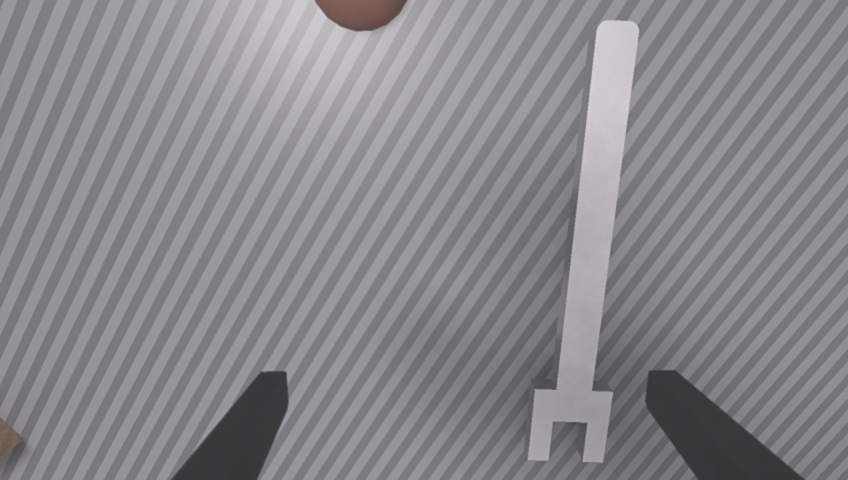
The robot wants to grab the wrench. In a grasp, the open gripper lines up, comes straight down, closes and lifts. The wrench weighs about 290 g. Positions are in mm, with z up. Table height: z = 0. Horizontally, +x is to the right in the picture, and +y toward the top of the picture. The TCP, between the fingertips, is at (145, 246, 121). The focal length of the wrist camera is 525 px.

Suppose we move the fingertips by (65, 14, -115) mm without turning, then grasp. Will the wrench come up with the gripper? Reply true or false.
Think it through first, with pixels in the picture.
Open fingertips: (500, 221) and (690, 220)
Their height above the table: 5 mm
Way in: clear.
The fingers overlap it by 4 mm from their tips.
Width at the pads: 16 mm
Once gripped, the pads press on it head-on.
Weight: about 290 g
Center of mass: (583, 281), 28 mm horizontally from the middle of where it's gripped
The pads can hold that.
Answer: true

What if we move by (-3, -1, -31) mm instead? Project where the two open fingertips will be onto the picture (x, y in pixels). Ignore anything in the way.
(305, 333) and (593, 332)

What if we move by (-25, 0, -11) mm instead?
(198, 364) and (527, 363)

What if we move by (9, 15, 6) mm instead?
(317, 337) and (708, 336)
